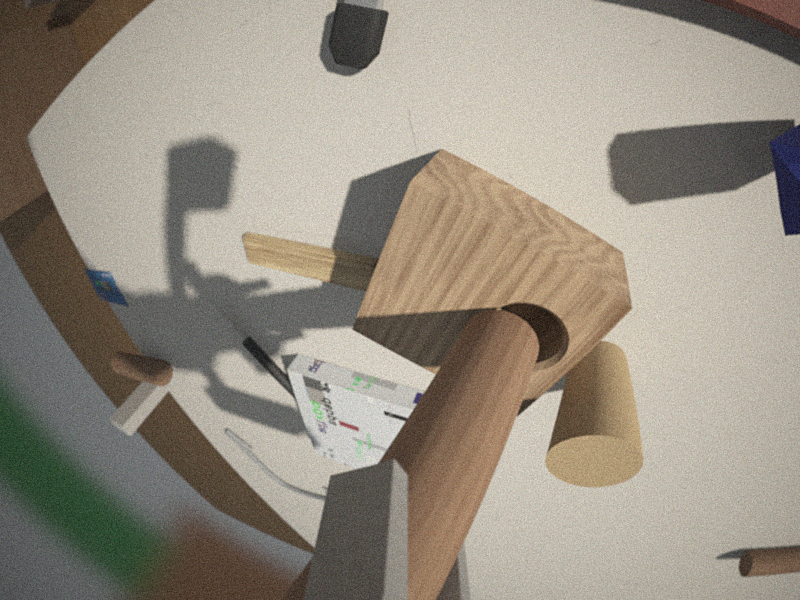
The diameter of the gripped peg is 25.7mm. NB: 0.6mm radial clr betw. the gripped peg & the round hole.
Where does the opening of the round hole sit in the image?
(522, 339)
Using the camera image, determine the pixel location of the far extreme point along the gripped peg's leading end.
(496, 365)
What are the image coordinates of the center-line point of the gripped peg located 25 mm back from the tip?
(477, 391)
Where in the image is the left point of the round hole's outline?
(483, 330)
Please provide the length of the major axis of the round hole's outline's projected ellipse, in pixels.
80
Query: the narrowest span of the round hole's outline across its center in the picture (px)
60
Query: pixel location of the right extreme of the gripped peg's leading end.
(534, 350)
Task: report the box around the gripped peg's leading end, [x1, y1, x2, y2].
[469, 311, 535, 367]
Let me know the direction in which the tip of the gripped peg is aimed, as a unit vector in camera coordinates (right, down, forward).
[0.46, -0.50, 0.73]
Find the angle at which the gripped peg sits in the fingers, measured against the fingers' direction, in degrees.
27
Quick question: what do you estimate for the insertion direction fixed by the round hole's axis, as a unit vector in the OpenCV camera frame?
[0.35, -0.59, 0.72]
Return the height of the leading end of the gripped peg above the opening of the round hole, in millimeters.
1.7
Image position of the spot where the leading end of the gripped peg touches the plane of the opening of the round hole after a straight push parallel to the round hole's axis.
(502, 337)
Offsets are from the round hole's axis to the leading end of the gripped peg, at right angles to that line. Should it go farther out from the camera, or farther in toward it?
Farther in toward the camera, 1.1 mm.
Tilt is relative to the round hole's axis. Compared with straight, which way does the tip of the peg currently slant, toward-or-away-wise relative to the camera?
Away from the camera
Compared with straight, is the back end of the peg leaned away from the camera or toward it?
Toward the camera
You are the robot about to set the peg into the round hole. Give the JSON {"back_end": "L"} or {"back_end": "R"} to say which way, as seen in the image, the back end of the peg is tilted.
{"back_end": "L"}
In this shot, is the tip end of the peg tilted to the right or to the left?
It's tilted to the right.
